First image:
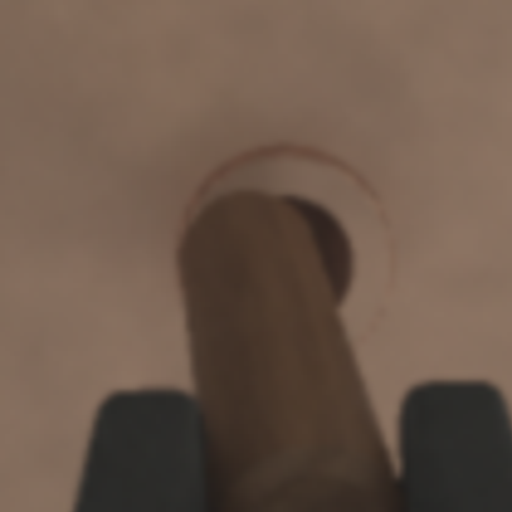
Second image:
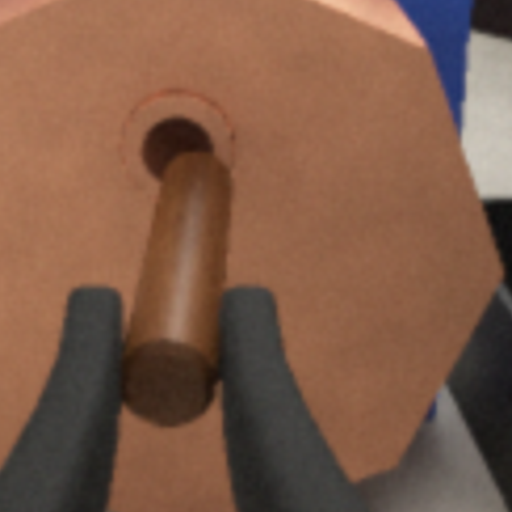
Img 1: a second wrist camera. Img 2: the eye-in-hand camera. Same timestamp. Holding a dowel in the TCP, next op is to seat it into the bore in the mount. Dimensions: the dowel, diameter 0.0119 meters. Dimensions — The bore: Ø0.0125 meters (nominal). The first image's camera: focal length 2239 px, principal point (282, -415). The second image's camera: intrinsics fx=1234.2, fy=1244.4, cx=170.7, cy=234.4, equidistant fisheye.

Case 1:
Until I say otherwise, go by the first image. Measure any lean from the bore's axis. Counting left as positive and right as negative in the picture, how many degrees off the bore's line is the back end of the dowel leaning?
-2.6°
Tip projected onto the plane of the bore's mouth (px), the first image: (245, 233)
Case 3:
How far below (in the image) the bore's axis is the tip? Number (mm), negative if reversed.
-3
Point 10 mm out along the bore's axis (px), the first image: (289, 296)
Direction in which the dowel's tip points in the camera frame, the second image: [0.07, -0.39, 0.92]
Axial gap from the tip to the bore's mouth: 7 mm
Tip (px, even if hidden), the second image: (197, 182)
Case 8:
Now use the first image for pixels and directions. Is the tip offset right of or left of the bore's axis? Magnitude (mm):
Left, 4 mm
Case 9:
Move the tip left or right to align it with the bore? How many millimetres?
Right, 4 mm
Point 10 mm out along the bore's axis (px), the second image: (176, 171)
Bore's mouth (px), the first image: (285, 265)
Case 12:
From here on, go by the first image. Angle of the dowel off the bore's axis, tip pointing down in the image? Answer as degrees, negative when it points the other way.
+0.9
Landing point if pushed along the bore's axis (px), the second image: (197, 168)
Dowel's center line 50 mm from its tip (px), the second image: (176, 318)
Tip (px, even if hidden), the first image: (246, 255)
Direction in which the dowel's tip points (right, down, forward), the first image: [-0.07, 0.05, 1.00]
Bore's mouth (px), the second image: (177, 151)
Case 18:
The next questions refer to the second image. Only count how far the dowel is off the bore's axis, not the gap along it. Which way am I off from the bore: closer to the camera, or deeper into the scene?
Deeper into the scene.
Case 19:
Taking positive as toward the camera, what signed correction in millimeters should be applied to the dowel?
+3 mm
